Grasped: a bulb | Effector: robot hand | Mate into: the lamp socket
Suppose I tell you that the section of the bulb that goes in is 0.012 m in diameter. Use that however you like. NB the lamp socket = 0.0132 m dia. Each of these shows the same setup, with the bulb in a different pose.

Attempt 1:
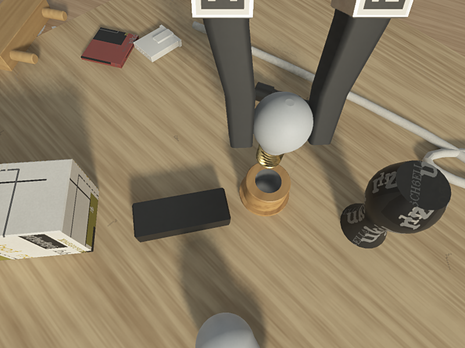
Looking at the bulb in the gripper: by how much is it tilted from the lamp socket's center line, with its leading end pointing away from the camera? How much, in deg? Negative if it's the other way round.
-2
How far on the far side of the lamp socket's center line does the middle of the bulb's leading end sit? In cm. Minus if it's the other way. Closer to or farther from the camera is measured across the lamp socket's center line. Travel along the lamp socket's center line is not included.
0.48
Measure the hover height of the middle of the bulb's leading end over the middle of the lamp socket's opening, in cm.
1.26 cm

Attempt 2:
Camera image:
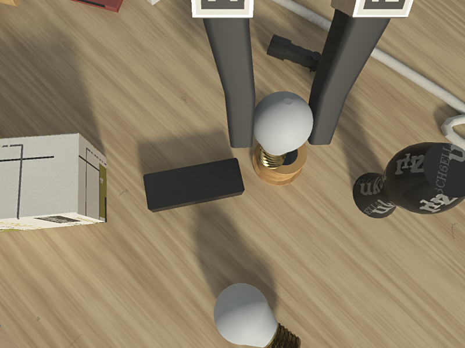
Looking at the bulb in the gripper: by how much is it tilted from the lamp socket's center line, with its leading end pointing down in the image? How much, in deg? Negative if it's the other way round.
15
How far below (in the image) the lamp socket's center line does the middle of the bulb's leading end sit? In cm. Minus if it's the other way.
0.41
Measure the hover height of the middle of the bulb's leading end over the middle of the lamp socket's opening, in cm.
0.16 cm

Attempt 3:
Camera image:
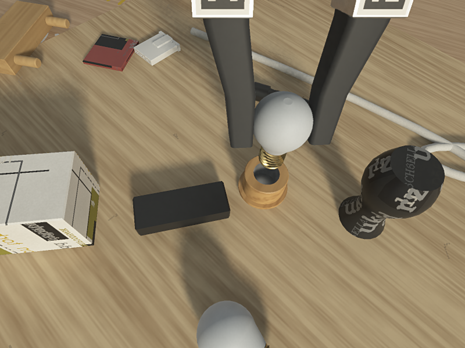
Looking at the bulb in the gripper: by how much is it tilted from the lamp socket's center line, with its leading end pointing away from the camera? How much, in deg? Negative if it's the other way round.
0
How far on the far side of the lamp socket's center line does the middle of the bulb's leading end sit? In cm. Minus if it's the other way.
0.00
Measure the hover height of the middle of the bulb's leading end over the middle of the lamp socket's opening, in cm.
1.33 cm

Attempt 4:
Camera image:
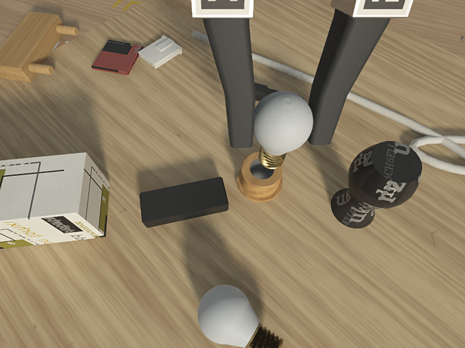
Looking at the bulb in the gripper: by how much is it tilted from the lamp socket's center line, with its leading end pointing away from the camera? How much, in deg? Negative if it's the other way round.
-2
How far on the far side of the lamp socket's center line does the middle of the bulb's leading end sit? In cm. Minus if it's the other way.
-0.69
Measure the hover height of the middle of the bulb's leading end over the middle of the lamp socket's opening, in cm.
2.23 cm

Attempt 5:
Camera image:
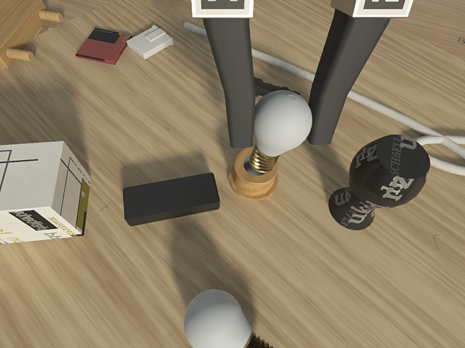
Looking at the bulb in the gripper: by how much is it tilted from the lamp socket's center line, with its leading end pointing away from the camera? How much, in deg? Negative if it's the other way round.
-11
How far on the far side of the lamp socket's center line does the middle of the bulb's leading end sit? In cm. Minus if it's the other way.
-0.67
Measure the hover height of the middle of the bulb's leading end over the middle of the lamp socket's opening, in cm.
1.21 cm

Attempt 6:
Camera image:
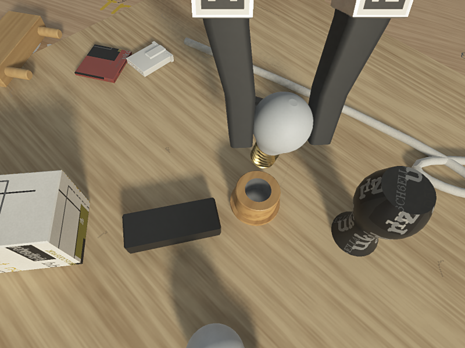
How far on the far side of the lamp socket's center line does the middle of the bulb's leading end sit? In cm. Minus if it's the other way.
0.79
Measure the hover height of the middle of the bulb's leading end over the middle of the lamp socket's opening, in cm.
1.63 cm

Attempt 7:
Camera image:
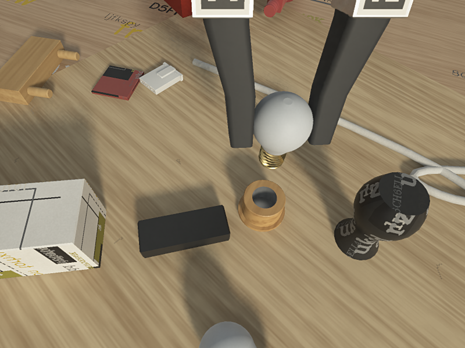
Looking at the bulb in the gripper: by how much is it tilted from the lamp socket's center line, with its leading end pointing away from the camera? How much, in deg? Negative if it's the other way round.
3
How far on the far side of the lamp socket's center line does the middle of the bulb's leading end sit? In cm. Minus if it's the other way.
0.50
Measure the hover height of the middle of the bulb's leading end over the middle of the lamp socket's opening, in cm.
2.72 cm

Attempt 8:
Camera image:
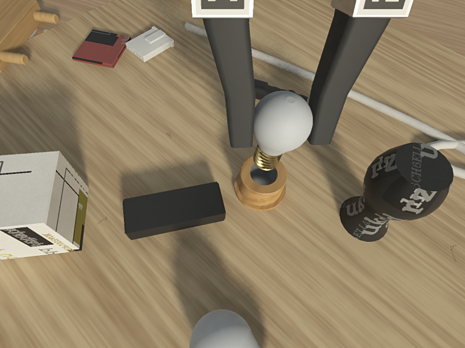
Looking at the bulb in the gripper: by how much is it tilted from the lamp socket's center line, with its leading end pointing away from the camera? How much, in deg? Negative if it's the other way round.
-5
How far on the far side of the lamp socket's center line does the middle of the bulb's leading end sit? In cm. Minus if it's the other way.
0.25
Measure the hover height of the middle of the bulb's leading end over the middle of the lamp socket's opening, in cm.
0.69 cm
